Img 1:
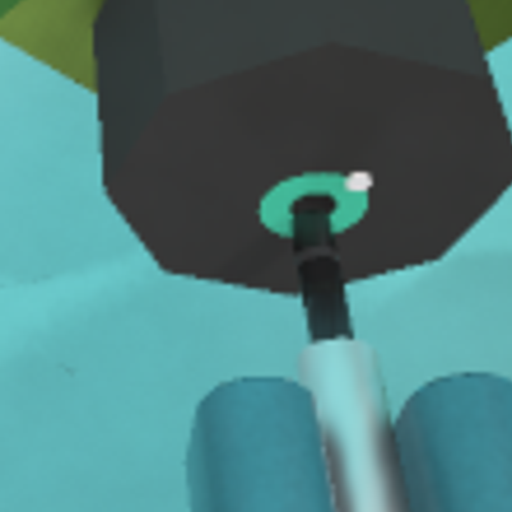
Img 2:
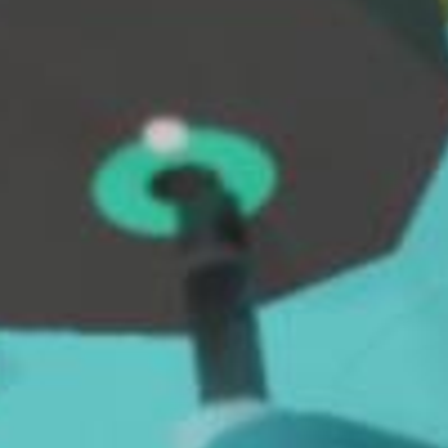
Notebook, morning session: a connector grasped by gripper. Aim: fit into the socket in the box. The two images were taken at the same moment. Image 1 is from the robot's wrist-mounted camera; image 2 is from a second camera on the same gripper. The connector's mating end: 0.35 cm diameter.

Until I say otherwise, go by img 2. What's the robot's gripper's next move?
Move the connector 1.0 mm to the left and 1.1 mm nearer to the camera. Then guide it straight in.

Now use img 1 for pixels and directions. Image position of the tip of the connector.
(309, 218)

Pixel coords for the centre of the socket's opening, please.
(313, 206)

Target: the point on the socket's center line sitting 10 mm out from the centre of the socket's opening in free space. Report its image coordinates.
(333, 307)

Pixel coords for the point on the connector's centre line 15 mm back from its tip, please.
(338, 372)

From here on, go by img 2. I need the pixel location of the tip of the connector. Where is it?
(205, 195)

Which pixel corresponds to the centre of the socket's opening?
(183, 183)

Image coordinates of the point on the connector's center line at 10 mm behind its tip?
(229, 363)

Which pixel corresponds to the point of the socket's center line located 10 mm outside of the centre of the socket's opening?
(212, 351)

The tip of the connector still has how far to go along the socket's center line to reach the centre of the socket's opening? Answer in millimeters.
0.2 mm

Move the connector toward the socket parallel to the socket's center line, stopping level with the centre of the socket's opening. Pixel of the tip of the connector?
(204, 192)

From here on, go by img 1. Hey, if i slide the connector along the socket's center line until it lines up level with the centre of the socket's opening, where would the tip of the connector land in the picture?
(309, 216)
